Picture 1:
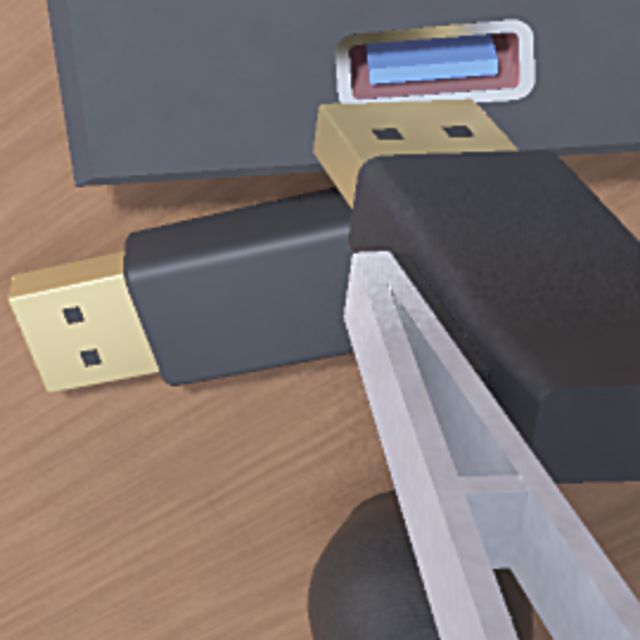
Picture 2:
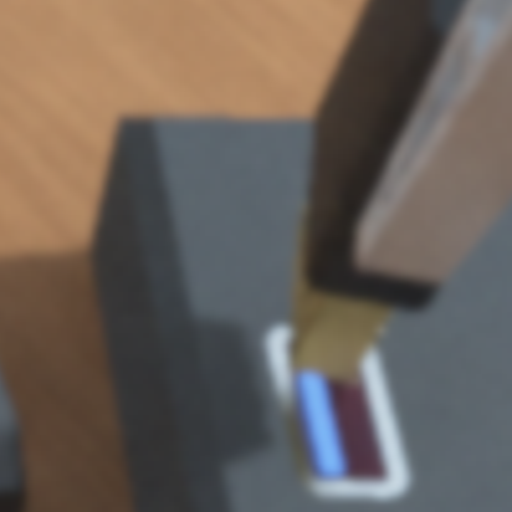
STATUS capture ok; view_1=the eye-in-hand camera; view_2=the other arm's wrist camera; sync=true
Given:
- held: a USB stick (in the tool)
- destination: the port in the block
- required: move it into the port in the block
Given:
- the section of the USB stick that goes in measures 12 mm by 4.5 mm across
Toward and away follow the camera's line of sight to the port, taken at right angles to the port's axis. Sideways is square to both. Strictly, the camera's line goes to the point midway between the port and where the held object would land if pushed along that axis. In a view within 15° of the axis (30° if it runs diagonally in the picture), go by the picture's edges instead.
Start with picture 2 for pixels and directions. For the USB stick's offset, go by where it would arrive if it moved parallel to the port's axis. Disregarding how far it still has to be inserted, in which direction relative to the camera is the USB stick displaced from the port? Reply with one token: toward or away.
away
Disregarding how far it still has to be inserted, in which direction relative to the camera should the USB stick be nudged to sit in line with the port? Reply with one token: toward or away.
toward
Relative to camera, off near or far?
Far
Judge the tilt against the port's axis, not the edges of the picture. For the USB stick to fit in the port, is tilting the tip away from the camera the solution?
No
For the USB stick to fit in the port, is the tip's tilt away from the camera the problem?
Yes
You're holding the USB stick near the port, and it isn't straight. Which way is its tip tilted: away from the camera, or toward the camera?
away
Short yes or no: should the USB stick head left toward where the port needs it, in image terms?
No
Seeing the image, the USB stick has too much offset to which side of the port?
The left
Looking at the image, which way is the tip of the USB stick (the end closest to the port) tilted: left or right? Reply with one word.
left
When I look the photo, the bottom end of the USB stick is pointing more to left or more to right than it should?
left
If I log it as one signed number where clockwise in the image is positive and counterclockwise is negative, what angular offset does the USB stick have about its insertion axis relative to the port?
11°
